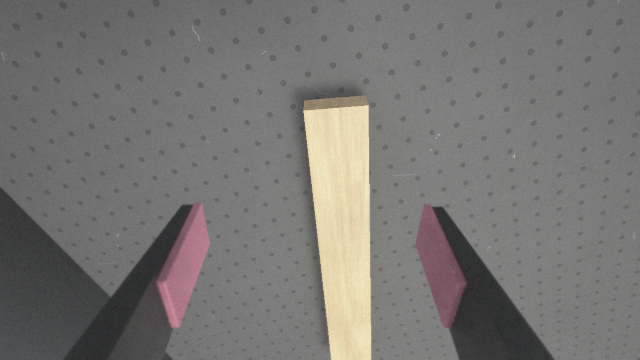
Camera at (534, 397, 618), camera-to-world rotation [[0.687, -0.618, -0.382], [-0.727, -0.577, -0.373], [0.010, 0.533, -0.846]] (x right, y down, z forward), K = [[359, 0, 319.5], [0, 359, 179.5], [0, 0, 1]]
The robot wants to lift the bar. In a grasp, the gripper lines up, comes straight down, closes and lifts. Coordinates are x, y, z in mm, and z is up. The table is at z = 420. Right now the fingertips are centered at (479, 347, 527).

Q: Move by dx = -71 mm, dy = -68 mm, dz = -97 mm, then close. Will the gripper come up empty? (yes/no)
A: yes
